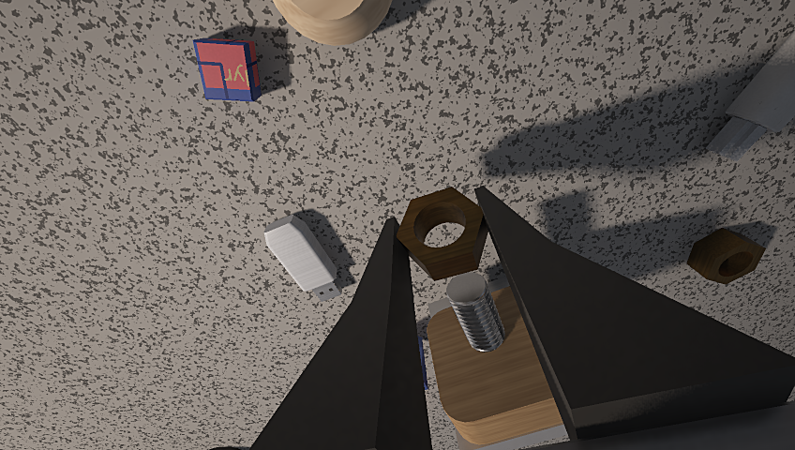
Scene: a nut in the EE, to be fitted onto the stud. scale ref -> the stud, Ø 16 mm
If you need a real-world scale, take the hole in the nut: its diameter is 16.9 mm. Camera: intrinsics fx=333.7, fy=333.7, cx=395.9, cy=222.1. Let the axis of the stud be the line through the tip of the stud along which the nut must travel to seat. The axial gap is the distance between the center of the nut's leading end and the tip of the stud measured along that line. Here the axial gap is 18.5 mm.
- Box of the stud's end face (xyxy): [446, 272, 485, 302]
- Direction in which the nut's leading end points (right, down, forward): [0.32, 0.51, 0.80]
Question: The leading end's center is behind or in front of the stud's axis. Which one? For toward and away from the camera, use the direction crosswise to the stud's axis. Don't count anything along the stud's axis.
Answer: Behind
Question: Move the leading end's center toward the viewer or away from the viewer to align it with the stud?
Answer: Toward
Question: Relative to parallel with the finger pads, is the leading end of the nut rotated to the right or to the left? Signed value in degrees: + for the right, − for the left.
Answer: -2.2
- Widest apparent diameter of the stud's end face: 39 px
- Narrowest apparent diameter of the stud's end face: 29 px
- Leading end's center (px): (447, 243)
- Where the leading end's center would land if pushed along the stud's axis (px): (462, 278)
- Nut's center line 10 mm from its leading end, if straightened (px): (438, 221)
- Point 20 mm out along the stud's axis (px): (449, 247)
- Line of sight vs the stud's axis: 44.1°
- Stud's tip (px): (465, 286)
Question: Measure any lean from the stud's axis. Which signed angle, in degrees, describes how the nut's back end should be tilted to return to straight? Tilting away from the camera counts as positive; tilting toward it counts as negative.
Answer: +22.2°
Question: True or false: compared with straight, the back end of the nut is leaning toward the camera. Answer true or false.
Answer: true
